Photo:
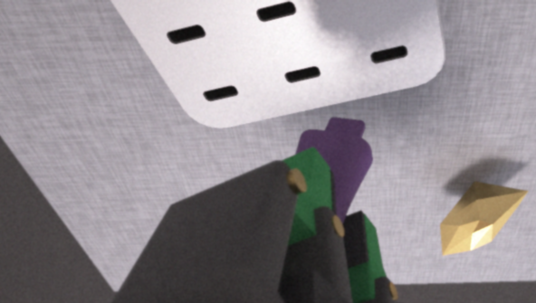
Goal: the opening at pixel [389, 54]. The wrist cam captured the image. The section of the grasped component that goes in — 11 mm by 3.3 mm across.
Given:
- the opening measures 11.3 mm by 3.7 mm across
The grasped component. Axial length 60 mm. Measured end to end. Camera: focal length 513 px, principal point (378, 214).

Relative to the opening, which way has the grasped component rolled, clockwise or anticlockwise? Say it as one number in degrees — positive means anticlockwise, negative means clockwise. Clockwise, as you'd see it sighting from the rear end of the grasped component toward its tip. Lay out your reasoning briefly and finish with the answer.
Across its tip, its midline runs from (331, 120) to (364, 124)
Matched to the opening, that would run from (331, 122) to (364, 122)
So it's rolled about 9° clockwise
Answer: -9

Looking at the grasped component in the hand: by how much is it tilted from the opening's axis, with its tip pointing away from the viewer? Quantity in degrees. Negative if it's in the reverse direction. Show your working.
Tip at (347, 122)
10 mm back along its center line: (337, 146)
If it were straight, that would be at (347, 145)
The difference has a component of 1.6 px away from the viewer
At about 2.65 px/mm, that's 1.6 / 2.65 = 0.6 mm
Its rear end leans asin(0.6 / 10) = 3° that way, so its tip points toward the viewer
Answer: -3

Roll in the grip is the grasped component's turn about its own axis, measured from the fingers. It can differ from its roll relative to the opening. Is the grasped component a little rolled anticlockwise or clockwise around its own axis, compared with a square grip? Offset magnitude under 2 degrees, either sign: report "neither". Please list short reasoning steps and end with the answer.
Across its tip, its midline runs from (331, 120) to (364, 124)
Square in the fingers, that would run from (332, 124) to (363, 120)
So it's rolled about 19° clockwise
Answer: Clockwise

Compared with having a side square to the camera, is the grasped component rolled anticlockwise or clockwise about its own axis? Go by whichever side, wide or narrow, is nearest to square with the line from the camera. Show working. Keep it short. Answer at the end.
Across its tip, its midline runs from (331, 120) to (364, 124)
Square to the camera, that would run from (331, 115) to (364, 129)
So it's rolled about 24° anticlockwise
Answer: Anticlockwise

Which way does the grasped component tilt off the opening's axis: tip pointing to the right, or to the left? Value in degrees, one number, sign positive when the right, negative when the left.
+17

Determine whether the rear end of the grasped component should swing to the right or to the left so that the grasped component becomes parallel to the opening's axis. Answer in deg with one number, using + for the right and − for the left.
+17

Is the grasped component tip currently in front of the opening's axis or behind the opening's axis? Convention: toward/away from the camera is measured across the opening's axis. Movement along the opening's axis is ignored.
Behind

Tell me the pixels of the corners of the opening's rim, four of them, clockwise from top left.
(370, 53), (405, 45), (407, 55), (373, 63)

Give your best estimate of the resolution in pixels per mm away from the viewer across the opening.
2.7

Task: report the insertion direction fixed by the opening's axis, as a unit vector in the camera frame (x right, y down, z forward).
[-0.04, -0.77, 0.64]

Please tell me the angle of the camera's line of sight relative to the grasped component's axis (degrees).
47 degrees

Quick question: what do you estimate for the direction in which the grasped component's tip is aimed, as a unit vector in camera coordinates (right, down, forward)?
[0.25, -0.78, 0.57]

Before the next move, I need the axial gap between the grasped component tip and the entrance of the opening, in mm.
28.9 mm

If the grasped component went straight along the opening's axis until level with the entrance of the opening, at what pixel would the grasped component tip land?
(348, 65)
